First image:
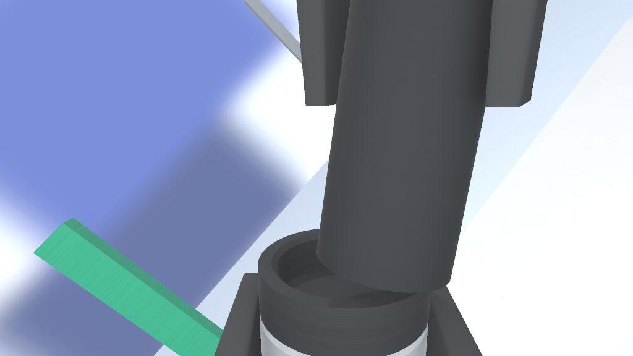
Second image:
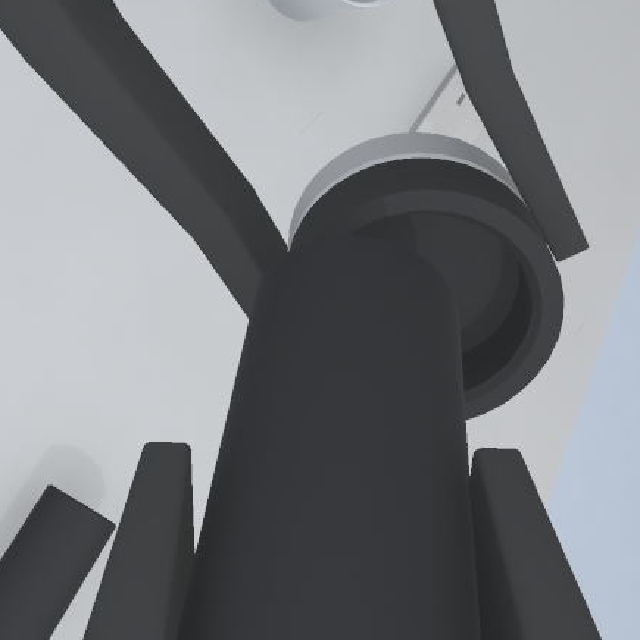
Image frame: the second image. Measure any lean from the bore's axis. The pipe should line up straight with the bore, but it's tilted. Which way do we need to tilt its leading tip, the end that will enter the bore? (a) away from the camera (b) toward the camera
a
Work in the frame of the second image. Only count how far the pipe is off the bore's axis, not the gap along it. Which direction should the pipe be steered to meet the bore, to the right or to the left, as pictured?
It should be steered to the right.
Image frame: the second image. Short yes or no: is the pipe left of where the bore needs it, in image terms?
Yes
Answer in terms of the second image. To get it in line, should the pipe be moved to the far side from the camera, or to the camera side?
To the far side from the camera, 2.3 mm.
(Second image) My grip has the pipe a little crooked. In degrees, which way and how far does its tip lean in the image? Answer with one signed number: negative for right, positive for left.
-5.3°
